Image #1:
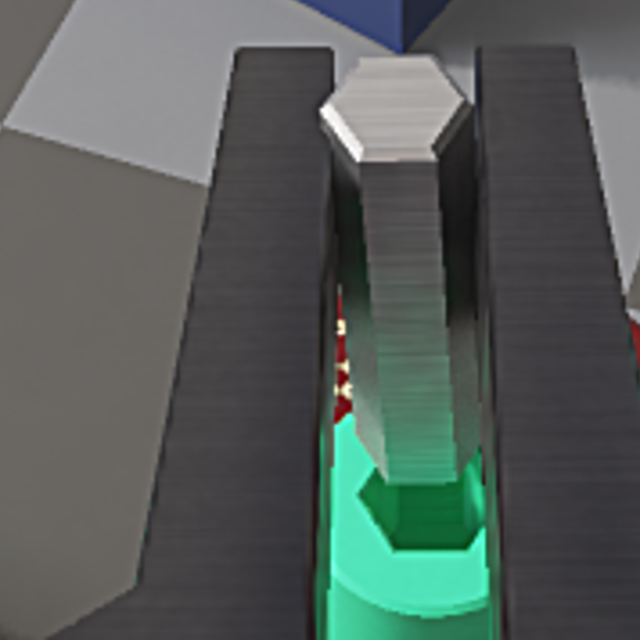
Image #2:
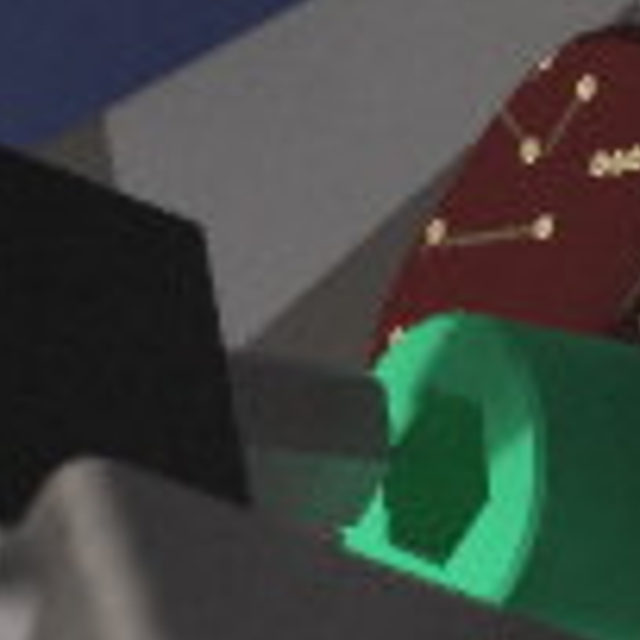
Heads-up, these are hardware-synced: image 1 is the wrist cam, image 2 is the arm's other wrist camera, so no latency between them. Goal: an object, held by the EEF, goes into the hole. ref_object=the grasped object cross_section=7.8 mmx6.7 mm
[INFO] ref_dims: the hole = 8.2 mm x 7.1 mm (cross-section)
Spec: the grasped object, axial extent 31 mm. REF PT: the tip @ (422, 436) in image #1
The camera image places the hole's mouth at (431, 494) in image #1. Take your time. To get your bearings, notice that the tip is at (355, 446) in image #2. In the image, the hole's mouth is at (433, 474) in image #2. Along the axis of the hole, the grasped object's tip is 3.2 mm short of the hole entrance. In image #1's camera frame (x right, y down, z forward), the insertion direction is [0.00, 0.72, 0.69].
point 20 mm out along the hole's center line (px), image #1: (432, 294)
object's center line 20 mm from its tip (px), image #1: (406, 229)
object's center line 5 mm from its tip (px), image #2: (263, 433)
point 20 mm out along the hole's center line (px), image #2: (61, 411)
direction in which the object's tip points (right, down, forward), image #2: [0.88, 0.19, 0.43]
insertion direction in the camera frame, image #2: [0.86, 0.22, 0.45]
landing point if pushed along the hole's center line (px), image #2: (412, 455)
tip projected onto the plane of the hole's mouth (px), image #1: (422, 466)
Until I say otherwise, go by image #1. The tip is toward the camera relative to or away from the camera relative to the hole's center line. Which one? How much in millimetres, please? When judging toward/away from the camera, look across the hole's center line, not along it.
2 mm away
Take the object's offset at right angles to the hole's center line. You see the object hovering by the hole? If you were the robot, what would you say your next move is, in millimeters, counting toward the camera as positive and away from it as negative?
+2 mm
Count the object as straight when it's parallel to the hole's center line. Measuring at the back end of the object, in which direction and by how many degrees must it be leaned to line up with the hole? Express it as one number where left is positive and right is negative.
-2°
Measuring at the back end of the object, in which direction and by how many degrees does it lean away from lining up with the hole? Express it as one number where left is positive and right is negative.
+2°
